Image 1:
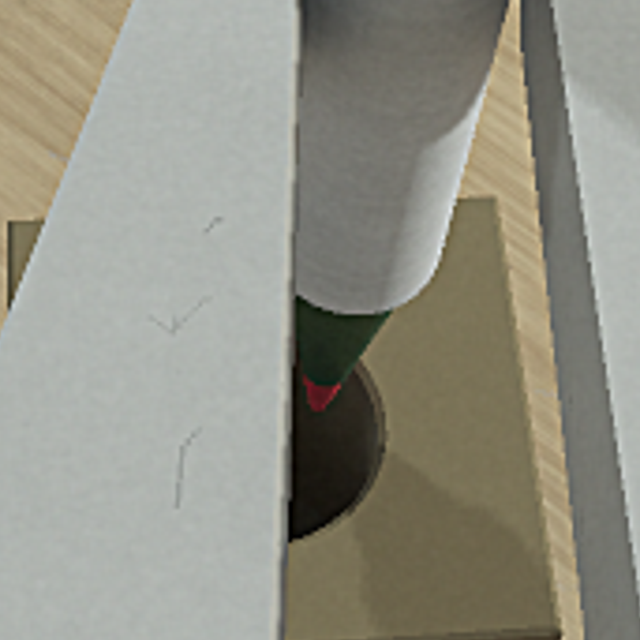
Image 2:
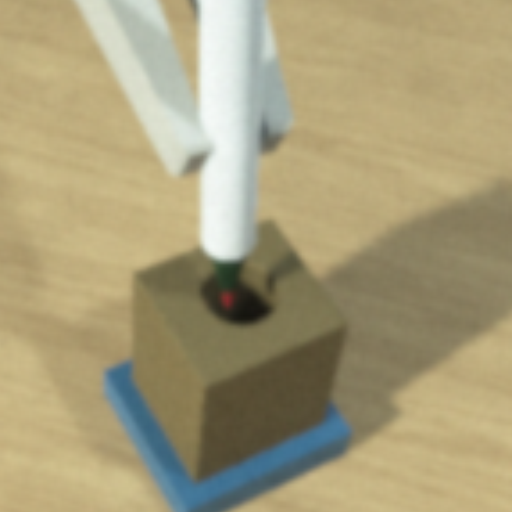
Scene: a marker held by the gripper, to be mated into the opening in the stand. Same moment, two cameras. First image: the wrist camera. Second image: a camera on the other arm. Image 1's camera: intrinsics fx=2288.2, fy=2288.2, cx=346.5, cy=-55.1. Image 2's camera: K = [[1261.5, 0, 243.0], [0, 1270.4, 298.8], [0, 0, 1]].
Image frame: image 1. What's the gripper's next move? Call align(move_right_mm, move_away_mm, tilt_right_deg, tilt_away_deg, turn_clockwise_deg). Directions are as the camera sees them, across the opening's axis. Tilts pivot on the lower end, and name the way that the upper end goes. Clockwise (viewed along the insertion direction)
align(-5.1, -2.5, -3, 0, 0)
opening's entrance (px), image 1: (257, 427)
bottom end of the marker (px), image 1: (317, 403)
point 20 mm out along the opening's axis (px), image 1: (261, 315)
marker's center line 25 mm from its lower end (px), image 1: (347, 260)
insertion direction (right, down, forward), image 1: [-0.05, 0.61, 0.79]
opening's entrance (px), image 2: (241, 292)
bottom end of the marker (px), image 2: (227, 304)
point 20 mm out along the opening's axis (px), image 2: (246, 247)
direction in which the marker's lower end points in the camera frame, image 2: [-0.02, 0.57, 0.82]
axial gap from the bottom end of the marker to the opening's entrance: 0.0002 m
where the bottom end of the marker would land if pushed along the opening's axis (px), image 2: (227, 304)
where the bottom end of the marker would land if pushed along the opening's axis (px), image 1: (317, 404)
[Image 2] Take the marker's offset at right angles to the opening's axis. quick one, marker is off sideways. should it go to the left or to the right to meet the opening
to the right
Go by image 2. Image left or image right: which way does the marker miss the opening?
Image left
